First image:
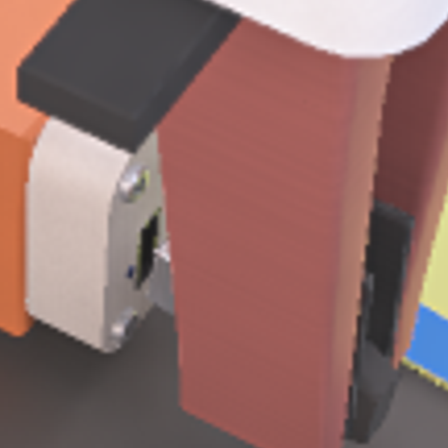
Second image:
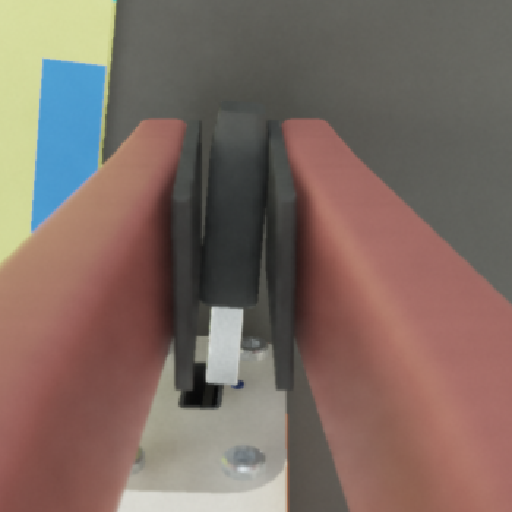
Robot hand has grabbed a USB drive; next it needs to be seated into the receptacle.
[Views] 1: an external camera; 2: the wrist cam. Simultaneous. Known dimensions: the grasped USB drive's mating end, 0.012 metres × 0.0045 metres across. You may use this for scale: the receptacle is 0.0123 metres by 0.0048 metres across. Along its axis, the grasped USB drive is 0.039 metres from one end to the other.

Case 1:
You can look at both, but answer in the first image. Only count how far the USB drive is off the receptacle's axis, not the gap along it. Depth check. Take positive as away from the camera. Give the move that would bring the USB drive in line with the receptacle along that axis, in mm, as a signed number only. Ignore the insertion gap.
+2.9
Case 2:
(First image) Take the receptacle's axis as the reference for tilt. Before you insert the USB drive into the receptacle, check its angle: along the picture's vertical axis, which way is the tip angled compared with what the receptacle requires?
Up
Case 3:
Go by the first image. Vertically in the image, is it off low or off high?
Low
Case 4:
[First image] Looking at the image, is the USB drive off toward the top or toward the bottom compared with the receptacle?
It's off toward the bottom of the image.
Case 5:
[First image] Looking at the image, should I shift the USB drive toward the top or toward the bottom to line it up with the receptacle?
Shift it toward the top of the image.
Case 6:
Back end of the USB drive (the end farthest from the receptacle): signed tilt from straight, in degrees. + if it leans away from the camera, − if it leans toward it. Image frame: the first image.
2°
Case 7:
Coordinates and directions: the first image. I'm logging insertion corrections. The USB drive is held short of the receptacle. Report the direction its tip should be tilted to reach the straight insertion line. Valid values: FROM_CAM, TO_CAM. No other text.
FROM_CAM
